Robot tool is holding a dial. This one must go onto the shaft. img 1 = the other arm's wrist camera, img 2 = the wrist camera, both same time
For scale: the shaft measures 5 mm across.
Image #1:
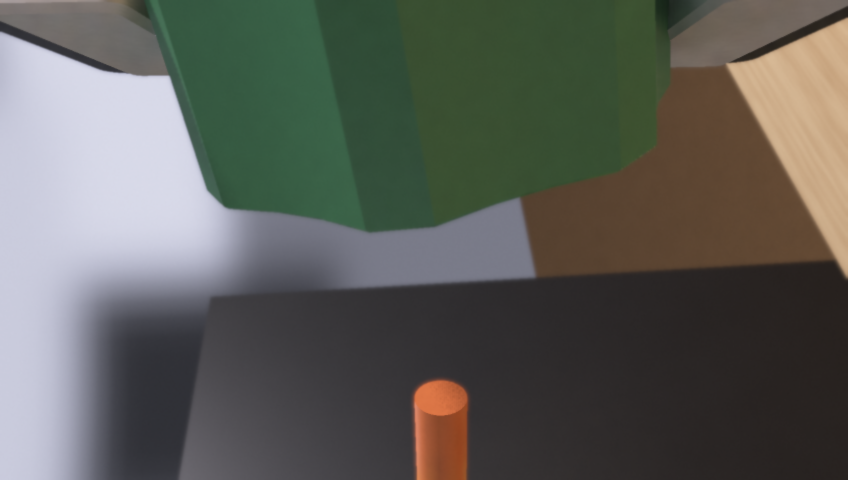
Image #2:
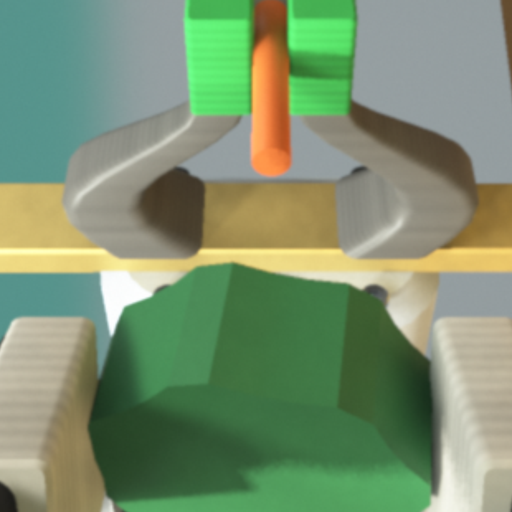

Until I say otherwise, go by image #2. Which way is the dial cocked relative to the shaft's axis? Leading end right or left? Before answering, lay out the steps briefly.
Leading end at (271, 361)
10 mm back along its center line: (258, 446)
If it were straight, that would be at (272, 447)
The difference has a component of 13.8 px left
At about 9.88 px/mm, that's 13.8 / 9.88 = 1.4 mm
Its tail end leans asin(1.4 / 10) = 8° that way, so its leading end points right
Final answer: Right
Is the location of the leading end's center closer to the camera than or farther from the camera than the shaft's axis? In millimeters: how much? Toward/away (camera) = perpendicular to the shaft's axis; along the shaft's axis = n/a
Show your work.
Image #2: leading end at (271, 361), shaft at (271, 162)
Image #1: leading end at (435, 123), shaft at (440, 397)
Let g be the gap along the axis, d the offset away from image #2's camera, and s the offset to the right in image #2
s ≈ -0.1 mm
In image #2 it looks 21.6 mm out along the axis: 0.72 g + 0.69 d = 21.6
In image #1 it looks 20.1 mm out along the axis: 0.76 g - 0.65 d + 0.01 s = 20.1
Solving: g = 28.1 mm, d = 2.0 mm
Final answer: 2.0 mm farther
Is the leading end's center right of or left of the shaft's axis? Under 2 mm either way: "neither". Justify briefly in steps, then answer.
Leading end at (271, 361), shaft at (271, 162)
Gap along the axis ≈ 28.0 mm
Pushed straight on, it lands at (270, 172)
Its miss has a component of 1.1 px left
Scale that way ≈ 7.82 px/mm
Offset = 1.1 / 7.82 = 0.1 mm
Final answer: neither
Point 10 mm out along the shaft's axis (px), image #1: (439, 309)
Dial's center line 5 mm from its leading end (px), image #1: (424, 57)
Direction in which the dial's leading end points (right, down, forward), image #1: [0.16, 0.87, 0.47]
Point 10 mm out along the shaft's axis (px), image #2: (272, 222)
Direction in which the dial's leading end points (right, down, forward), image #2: [0.14, -0.67, 0.73]
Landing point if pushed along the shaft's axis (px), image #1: (439, 411)
